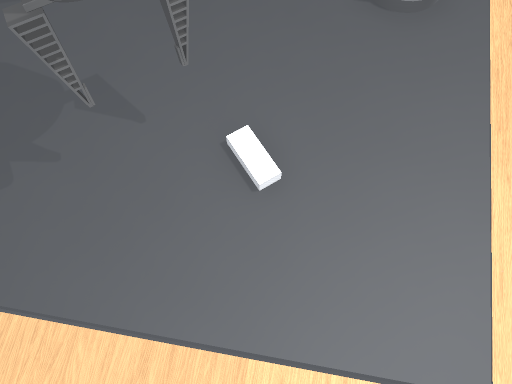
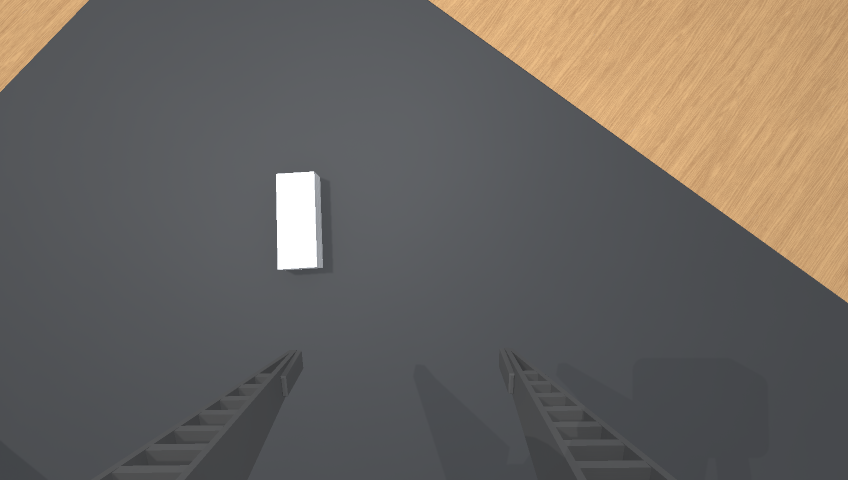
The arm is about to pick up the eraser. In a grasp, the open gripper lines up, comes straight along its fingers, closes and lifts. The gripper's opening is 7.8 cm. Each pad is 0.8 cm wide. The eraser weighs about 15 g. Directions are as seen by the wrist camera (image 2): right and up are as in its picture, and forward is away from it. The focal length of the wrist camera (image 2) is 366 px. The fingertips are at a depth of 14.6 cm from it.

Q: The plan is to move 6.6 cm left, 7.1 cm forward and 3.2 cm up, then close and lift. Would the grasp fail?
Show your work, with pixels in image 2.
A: Open fingertips: [230, 265] and [362, 263]
Their height above the table: 1.9 cm
Way in: clear.
Between the pads: nothing. They close 0.5 cm short of it.
Answer: Yes

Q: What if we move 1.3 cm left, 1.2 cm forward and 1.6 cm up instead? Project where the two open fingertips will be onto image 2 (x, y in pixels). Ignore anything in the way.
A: [281, 313] and [463, 311]

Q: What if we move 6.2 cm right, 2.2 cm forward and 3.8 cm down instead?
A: [454, 427] and [624, 425]
